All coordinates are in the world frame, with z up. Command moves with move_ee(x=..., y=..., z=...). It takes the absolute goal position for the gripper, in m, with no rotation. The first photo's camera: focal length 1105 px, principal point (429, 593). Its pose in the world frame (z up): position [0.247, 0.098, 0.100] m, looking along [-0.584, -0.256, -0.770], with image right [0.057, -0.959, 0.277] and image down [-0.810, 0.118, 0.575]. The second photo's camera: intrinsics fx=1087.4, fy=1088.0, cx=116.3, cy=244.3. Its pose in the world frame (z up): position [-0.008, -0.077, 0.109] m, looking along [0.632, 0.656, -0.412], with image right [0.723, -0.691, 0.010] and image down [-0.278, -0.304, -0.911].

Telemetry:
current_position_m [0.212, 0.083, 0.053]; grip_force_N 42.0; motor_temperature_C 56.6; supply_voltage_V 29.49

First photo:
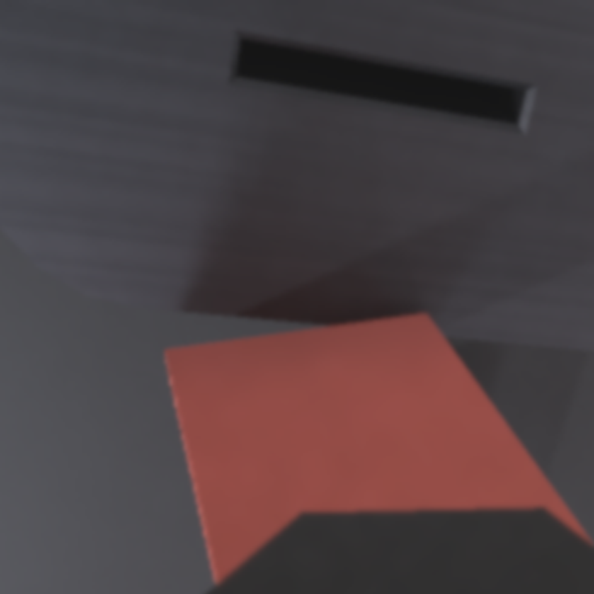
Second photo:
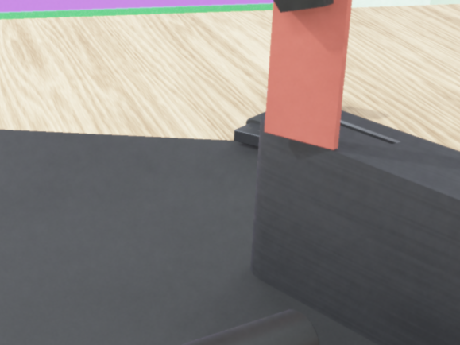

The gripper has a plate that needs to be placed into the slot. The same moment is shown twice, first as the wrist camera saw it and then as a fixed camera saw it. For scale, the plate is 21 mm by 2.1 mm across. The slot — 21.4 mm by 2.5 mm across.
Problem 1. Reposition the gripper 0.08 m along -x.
move_ee(x=0.132, y=0.083, z=0.053)
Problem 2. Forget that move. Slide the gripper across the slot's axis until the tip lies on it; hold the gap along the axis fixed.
move_ee(x=0.231, y=0.076, z=0.053)
